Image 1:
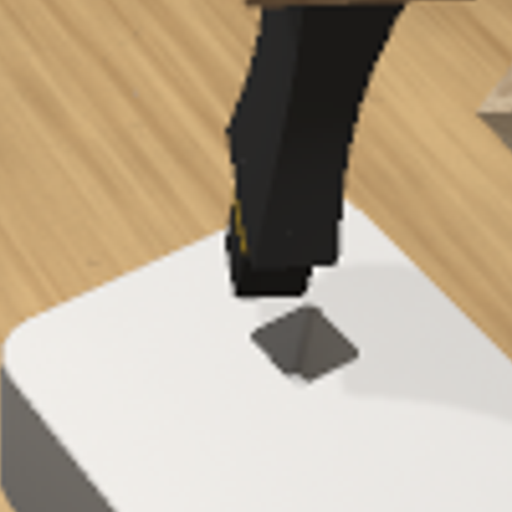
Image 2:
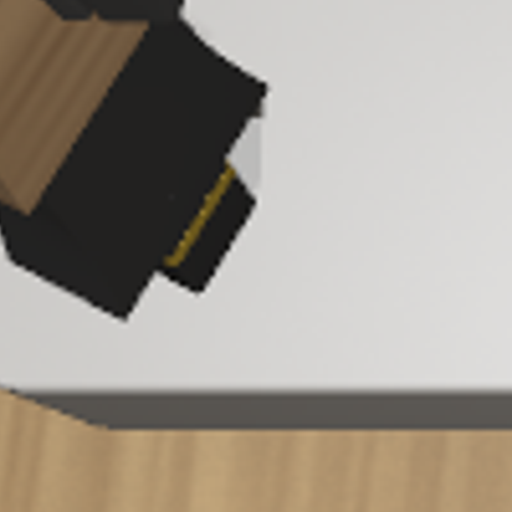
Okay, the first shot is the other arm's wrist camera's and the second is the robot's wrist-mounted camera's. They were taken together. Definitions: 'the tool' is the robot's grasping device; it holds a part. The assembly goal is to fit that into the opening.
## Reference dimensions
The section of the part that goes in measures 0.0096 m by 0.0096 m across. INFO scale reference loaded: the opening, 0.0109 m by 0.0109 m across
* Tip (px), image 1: (265, 269)
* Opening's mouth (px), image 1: (304, 344)
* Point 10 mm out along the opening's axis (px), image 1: (316, 293)
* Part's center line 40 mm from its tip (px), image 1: (312, 48)
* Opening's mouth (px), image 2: (199, 136)
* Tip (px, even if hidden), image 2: (182, 223)
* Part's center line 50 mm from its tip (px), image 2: (11, 15)
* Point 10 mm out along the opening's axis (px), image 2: (166, 107)
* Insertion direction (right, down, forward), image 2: [0.00, 0.16, 0.99]
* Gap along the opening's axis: 6.2 mm
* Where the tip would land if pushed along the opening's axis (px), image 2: (202, 238)
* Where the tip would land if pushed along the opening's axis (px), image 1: (258, 301)
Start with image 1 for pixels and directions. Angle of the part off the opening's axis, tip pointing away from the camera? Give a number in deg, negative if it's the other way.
5
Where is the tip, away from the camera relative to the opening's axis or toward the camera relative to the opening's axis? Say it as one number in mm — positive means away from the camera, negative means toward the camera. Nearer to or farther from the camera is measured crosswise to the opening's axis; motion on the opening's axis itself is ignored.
5.8
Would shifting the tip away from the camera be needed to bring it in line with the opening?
No
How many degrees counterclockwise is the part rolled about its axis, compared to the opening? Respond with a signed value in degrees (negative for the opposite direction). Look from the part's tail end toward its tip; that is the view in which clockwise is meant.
-28
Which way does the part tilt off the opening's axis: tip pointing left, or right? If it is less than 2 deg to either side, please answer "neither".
neither
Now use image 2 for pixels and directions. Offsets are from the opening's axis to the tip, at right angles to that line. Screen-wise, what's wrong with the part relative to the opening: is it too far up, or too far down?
It's too far down on the screen.
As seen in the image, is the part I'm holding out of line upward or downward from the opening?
downward
